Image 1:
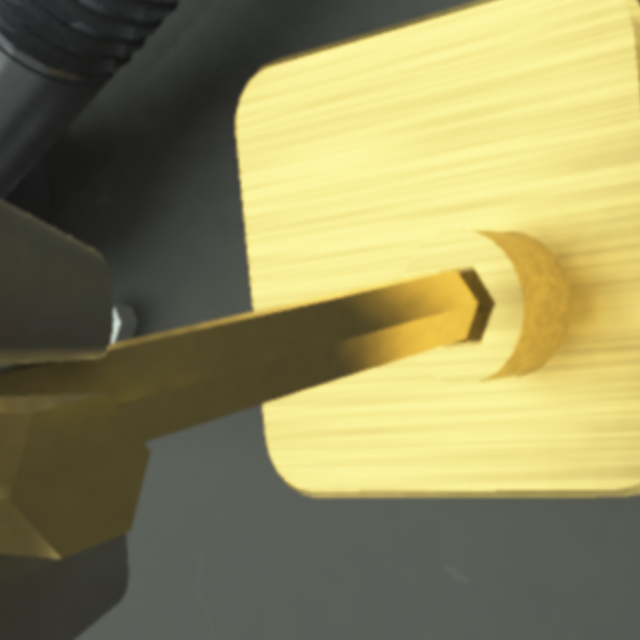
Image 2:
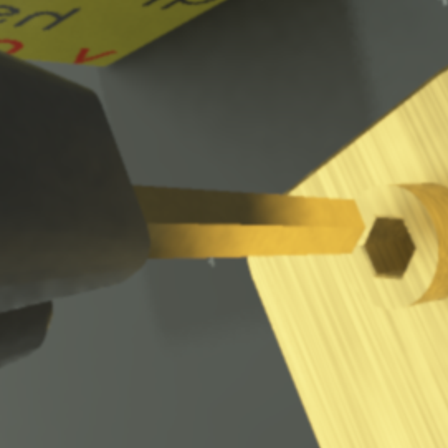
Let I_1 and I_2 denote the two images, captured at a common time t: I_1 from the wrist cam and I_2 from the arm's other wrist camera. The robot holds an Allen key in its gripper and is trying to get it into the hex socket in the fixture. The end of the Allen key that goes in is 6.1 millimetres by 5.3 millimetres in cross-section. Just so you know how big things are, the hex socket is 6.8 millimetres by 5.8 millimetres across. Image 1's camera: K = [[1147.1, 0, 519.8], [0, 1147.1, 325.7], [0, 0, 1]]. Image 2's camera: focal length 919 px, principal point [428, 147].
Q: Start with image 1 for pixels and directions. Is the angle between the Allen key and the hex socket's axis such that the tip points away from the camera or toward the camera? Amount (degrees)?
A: Away, 1°
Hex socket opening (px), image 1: [458, 307]
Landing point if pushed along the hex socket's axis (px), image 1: [486, 302]
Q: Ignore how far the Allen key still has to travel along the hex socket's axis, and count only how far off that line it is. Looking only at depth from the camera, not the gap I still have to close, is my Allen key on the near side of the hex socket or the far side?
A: It's on the near side.
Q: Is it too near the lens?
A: Yes
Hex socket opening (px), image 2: [387, 246]
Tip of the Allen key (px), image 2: [342, 225]
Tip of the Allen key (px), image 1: [447, 304]
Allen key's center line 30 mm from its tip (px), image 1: [135, 390]
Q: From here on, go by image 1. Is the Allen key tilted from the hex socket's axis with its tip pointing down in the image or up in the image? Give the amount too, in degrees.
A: Up, 7°
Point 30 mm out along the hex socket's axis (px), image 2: [143, 278]
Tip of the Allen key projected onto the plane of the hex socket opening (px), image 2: [375, 222]
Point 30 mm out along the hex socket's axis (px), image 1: [162, 325]
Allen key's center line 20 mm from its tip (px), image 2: [198, 222]
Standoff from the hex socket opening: 5 mm
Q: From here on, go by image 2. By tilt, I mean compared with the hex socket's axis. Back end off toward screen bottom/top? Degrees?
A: Toward screen top, 4°
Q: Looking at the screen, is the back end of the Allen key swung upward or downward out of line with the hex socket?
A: upward
